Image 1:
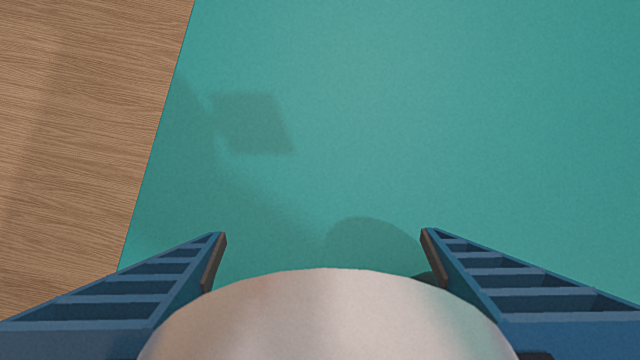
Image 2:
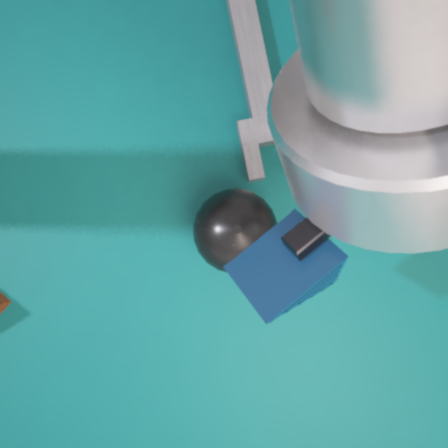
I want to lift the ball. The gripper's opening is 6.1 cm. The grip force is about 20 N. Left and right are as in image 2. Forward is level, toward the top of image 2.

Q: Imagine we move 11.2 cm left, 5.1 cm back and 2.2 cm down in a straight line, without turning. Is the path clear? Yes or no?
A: Yes
